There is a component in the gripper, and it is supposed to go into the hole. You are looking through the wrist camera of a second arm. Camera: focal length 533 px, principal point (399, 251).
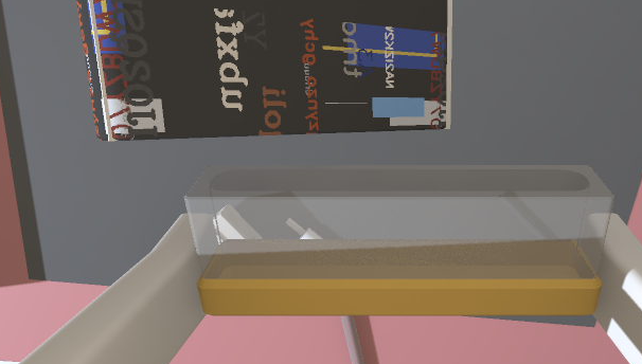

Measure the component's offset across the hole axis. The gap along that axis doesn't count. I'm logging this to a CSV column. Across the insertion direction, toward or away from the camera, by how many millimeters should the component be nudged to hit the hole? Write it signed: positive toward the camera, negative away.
10.0
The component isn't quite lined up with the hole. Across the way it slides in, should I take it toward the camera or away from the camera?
toward
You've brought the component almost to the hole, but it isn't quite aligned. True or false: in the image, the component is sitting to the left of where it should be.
True
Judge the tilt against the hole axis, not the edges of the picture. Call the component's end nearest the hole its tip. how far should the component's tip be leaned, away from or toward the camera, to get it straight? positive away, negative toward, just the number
+16°
